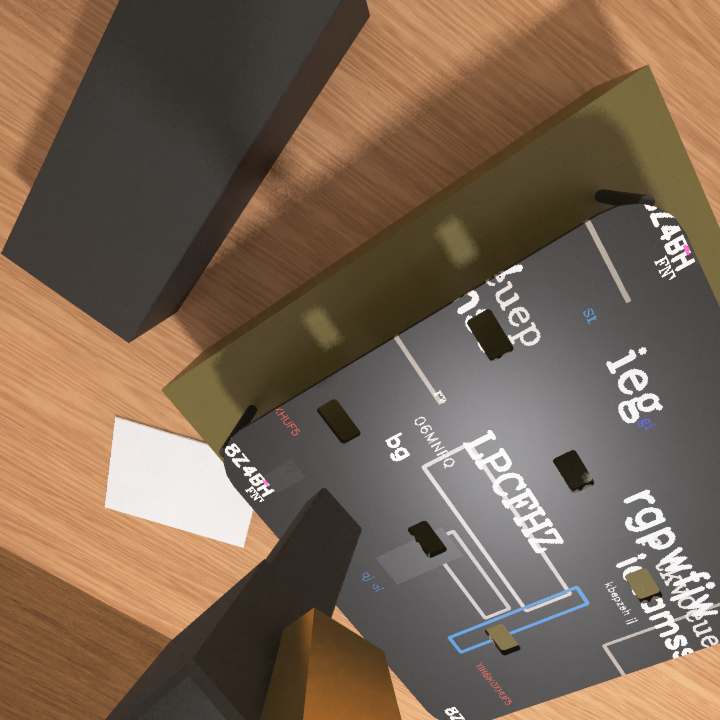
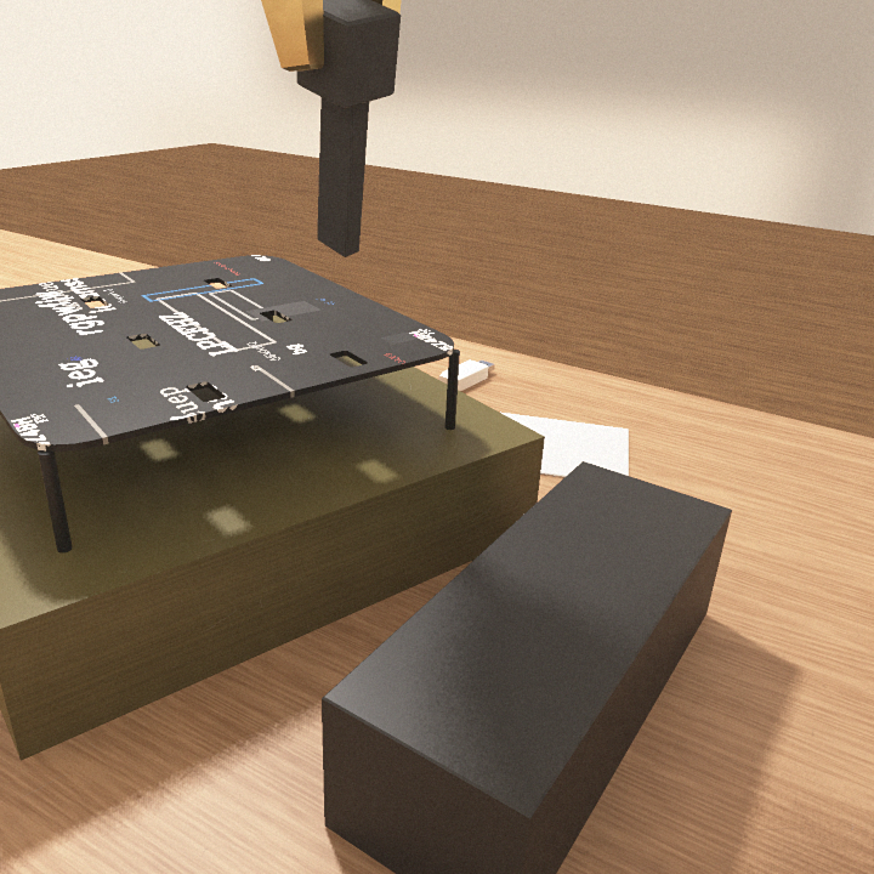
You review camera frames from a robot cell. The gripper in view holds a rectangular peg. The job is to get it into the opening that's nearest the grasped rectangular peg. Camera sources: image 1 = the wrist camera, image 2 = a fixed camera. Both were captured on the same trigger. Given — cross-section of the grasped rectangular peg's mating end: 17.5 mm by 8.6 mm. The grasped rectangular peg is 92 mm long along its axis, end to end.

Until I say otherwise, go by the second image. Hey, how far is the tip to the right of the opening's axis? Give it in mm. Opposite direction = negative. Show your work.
Tip at (338, 245), opening at (348, 358)
Gap along the axis ≈ 47.0 mm
Pushed straight in, it lands at (339, 352)
Its miss has a component of 9.4 px to the left
Scale that way ≈ 2.31 px/mm
Offset = 9.4 / 2.31 = 4.1 mm
Answer: -4.1

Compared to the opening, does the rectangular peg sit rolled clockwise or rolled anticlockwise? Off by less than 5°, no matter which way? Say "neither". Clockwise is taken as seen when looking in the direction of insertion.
anticlockwise

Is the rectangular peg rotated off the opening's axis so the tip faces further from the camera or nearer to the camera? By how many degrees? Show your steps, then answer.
If it were straight, the rectangular peg would be seen about 76° from end-on
It's seen about 59° from end-on
Its rear end leans 76 - 59 = 17° nearer to the camera, so its tip points further from the camera
Answer: further, 17°

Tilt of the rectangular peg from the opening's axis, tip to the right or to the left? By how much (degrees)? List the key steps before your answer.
Tip at (338, 245)
50 mm back along its center line: (343, 127)
If it were straight, that would be at (336, 116)
The difference has a component of 7.0 px to the right
At about 2.67 px/mm, that's 7.0 / 2.67 = 2.6 mm
Its rear end leans asin(2.6 / 50) = 3° that way, so its tip points to the left
Answer: left, 3°

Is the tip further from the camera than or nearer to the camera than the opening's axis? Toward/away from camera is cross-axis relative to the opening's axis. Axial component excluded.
further

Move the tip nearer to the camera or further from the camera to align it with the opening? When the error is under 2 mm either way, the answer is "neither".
nearer

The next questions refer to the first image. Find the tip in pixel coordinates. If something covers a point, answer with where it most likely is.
(333, 516)

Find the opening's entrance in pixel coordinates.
(338, 421)

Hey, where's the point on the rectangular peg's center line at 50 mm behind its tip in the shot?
(286, 608)

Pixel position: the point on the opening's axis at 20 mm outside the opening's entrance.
(331, 449)

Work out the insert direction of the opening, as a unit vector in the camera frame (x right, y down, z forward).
[0.09, -0.36, 0.93]

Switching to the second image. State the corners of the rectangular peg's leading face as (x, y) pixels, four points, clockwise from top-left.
(317, 240), (331, 234), (358, 251), (345, 257)

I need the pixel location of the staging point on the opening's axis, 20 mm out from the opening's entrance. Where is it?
(348, 314)

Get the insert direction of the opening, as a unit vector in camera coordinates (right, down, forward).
[-0.04, 0.89, 0.45]

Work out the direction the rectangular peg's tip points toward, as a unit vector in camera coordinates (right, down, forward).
[-0.12, 0.71, 0.69]

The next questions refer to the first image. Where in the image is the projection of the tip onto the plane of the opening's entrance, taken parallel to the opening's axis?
(350, 437)

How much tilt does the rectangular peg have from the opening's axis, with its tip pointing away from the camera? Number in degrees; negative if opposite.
16

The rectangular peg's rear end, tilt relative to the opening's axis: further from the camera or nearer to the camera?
nearer
